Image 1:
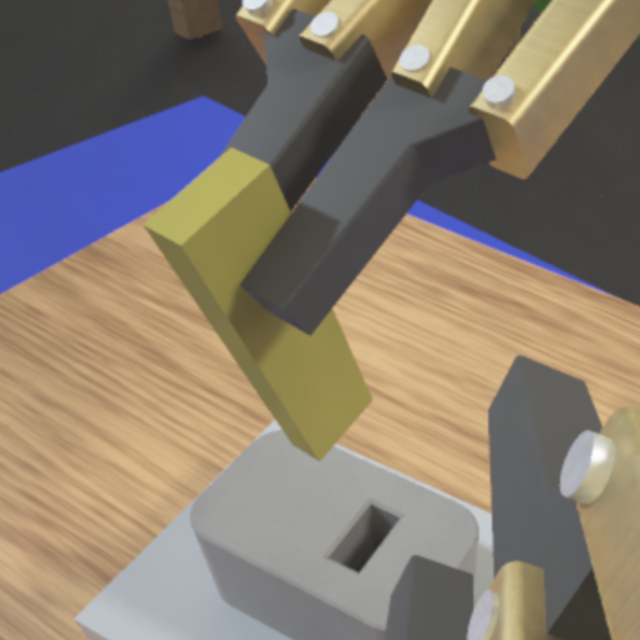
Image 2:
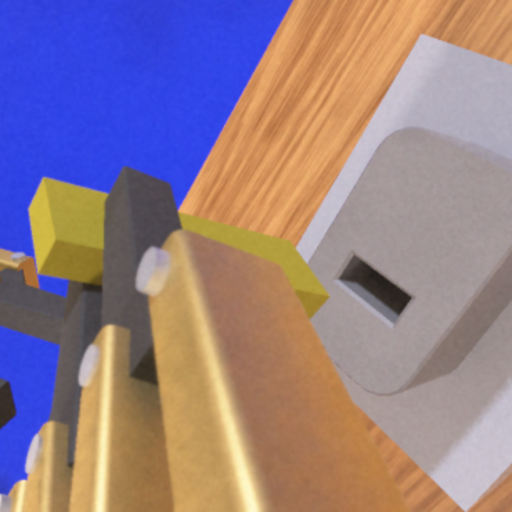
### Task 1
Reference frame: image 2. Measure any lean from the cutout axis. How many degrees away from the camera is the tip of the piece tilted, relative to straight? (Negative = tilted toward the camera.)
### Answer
-9.3°
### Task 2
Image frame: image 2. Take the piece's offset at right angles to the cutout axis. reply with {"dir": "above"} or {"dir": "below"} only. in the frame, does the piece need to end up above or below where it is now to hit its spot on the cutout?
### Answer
{"dir": "below"}
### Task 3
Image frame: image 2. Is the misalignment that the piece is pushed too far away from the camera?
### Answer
No
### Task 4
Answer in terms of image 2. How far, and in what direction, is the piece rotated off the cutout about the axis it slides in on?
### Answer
7.9 degrees clockwise
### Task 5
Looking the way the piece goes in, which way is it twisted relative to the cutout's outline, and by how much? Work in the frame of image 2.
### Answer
Clockwise, 7.9°
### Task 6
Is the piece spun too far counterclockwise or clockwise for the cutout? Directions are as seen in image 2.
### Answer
Clockwise
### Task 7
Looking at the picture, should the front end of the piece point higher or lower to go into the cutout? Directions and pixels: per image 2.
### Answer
higher
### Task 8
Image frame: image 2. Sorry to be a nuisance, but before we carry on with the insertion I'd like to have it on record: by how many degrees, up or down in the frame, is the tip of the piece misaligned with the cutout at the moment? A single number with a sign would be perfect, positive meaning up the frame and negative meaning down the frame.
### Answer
-12.4°
